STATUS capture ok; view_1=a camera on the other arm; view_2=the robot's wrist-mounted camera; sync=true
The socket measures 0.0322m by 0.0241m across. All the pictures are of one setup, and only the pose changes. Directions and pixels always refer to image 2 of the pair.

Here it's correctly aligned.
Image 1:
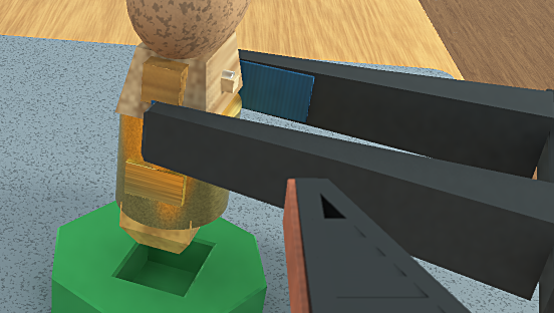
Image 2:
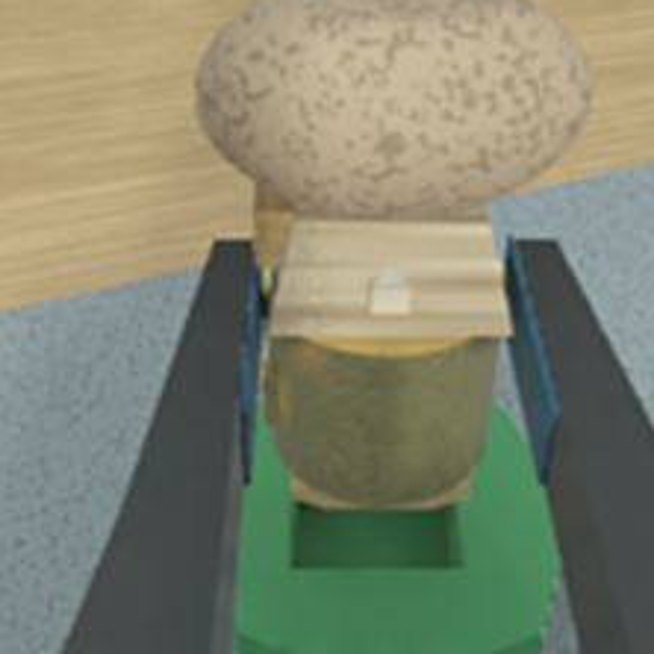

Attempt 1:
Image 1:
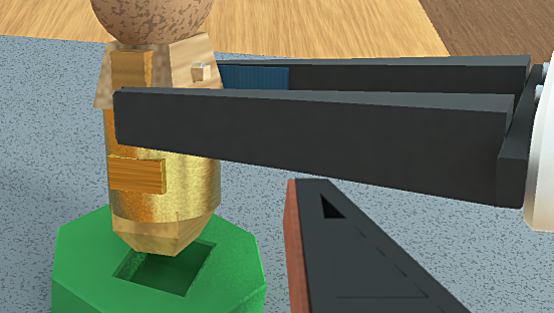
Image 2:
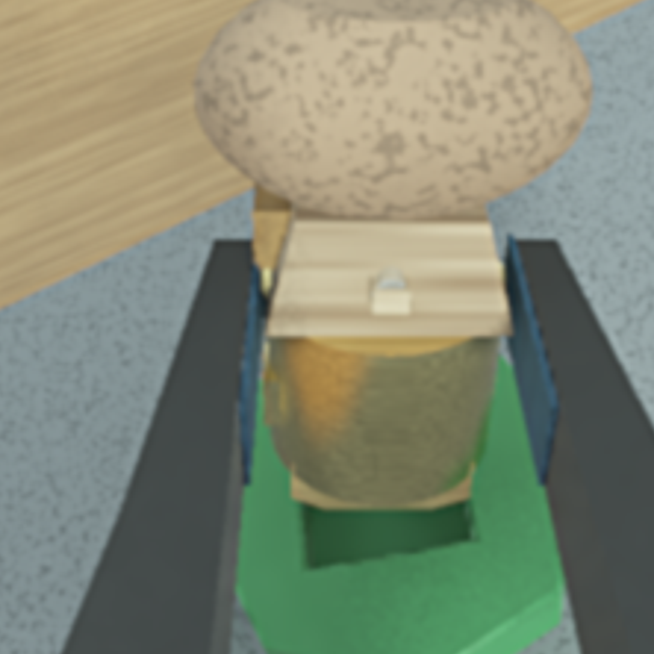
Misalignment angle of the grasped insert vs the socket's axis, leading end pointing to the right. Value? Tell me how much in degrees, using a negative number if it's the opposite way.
-11
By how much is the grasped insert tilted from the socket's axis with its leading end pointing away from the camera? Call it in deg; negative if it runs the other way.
-10

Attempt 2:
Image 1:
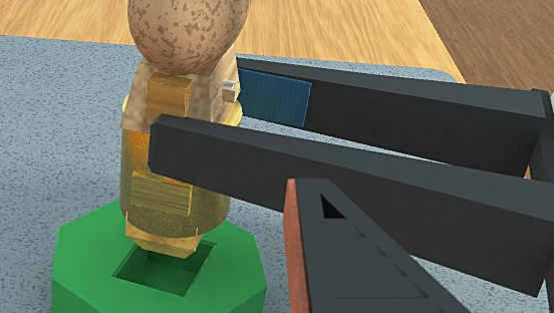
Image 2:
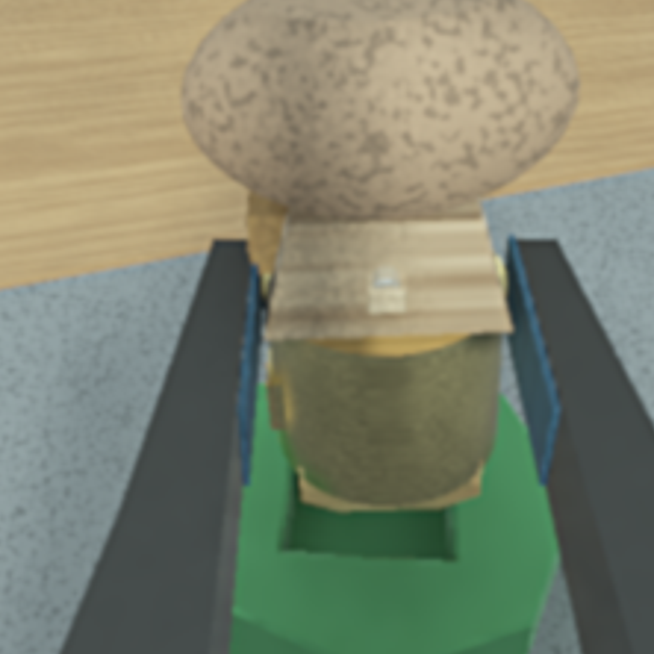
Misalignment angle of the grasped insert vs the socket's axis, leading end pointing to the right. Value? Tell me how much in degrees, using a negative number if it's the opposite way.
3
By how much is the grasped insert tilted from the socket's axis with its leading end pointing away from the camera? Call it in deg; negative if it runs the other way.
0
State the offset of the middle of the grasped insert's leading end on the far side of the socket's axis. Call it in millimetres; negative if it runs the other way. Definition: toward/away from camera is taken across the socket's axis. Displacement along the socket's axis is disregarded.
0

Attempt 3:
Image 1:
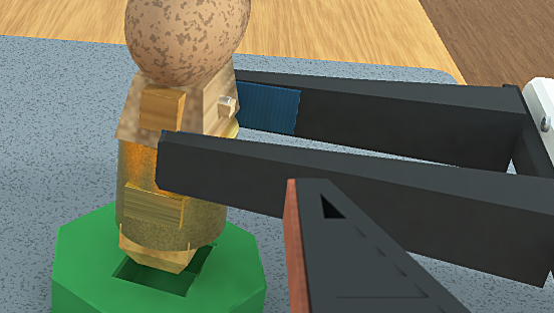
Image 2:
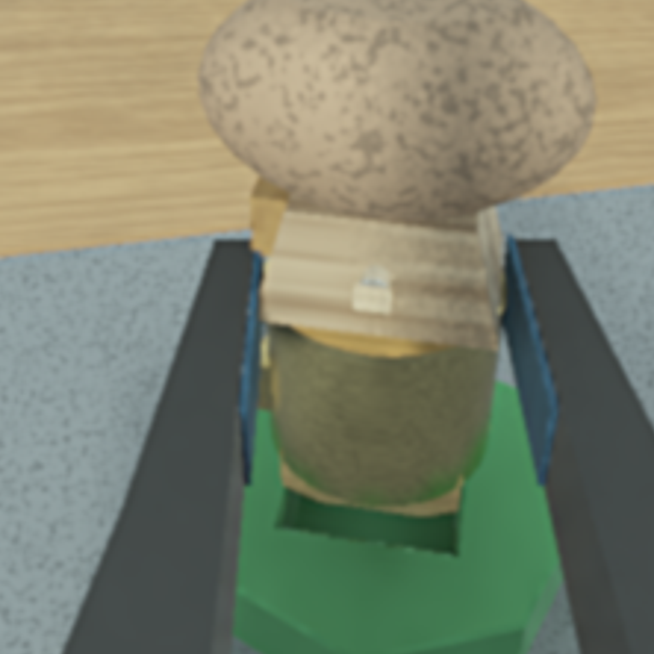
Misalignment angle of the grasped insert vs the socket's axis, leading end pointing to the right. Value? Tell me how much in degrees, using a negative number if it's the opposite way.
0
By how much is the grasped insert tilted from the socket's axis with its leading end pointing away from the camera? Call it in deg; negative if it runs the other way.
0
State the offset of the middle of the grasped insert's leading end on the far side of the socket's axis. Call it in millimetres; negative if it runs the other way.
0
